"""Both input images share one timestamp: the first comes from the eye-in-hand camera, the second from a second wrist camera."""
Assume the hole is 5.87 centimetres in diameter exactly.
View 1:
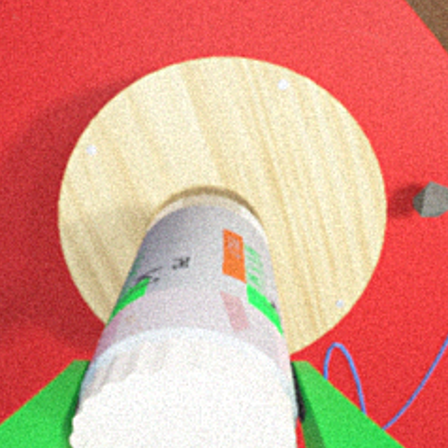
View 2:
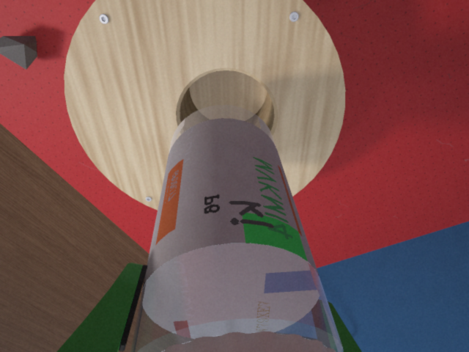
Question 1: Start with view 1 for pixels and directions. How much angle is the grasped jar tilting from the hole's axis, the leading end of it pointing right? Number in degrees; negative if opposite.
4
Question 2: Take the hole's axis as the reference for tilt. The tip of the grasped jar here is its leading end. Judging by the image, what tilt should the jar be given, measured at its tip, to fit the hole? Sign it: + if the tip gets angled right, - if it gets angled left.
-4°
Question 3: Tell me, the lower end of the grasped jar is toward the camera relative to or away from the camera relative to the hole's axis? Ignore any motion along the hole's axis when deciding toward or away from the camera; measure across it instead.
Toward
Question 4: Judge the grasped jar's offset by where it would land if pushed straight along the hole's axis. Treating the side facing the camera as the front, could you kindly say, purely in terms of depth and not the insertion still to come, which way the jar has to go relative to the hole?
Toward the back
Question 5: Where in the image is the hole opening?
(204, 244)
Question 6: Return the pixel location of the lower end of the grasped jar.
(205, 254)
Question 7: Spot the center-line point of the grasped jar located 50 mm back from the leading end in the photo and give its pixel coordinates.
(199, 310)
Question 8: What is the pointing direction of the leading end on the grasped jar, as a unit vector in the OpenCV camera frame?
[0.08, -0.46, 0.88]
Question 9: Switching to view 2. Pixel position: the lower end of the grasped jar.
(222, 151)
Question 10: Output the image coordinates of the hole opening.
(227, 119)
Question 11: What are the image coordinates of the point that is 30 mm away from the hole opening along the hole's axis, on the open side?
(225, 144)
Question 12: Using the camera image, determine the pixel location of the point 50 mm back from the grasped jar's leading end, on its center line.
(227, 216)
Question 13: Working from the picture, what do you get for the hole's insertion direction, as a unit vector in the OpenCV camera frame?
[0.00, -0.60, 0.80]
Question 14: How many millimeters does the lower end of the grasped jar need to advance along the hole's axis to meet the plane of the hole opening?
28 mm
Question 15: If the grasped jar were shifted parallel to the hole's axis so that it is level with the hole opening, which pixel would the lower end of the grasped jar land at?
(224, 127)
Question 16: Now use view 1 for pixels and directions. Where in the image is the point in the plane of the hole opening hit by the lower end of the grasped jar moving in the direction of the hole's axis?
(204, 233)
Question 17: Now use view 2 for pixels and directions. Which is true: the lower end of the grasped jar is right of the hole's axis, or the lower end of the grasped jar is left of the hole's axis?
Left
